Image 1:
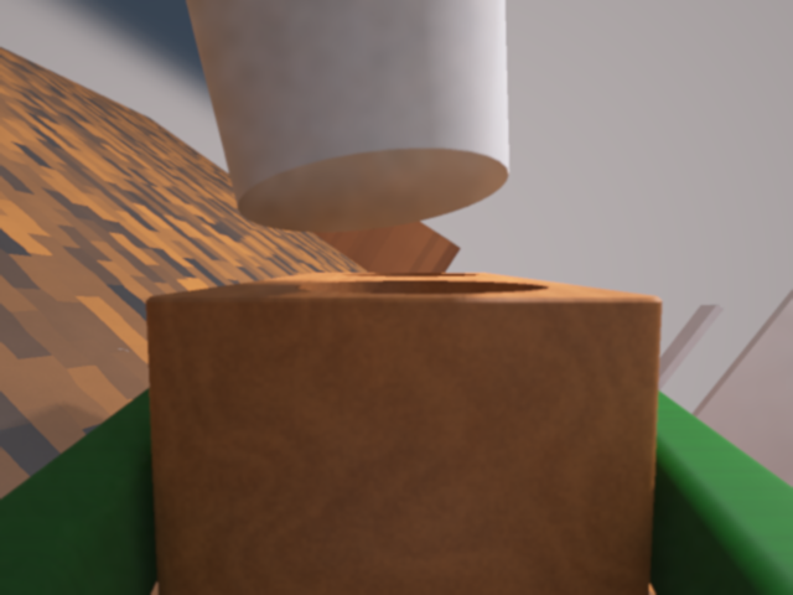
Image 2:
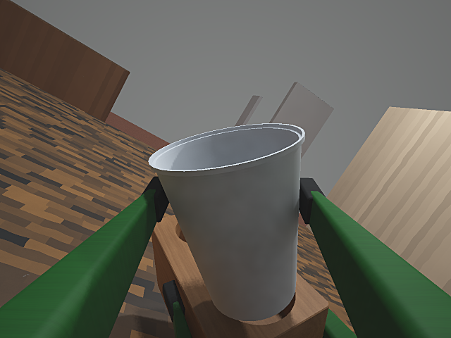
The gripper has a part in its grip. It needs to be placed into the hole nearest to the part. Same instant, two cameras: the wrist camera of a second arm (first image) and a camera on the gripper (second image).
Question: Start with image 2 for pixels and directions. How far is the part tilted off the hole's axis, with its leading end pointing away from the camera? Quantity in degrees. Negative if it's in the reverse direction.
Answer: -2
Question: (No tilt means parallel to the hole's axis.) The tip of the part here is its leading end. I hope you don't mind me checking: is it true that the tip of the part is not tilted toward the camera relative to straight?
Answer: No
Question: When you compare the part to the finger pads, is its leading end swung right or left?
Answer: Right
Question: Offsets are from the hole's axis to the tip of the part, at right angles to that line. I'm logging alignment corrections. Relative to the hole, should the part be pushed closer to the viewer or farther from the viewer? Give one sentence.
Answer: It should be pushed farther from the viewer.
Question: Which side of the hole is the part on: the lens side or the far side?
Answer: the lens side
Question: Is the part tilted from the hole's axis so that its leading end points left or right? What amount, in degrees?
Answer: 11 degrees right
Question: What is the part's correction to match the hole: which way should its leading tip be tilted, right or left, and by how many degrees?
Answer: Left, 11 degrees
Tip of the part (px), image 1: [375, 200]
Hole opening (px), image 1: [420, 285]
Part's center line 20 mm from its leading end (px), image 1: [361, 95]
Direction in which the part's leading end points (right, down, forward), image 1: [0.13, 0.99, -0.06]
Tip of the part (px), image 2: [252, 283]
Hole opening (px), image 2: [254, 287]
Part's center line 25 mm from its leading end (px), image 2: [245, 246]
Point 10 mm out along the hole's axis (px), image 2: [255, 275]
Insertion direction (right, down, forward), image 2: [0.00, 0.92, 0.38]
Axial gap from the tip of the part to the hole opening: 15.9 mm
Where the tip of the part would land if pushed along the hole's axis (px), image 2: [251, 304]
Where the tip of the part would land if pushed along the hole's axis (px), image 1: [375, 287]
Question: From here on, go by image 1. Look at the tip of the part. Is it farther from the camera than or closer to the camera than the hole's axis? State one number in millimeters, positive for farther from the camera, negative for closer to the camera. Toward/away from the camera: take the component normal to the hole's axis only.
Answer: -8.8
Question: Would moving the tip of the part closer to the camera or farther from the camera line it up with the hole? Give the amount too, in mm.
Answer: 8.8 mm farther
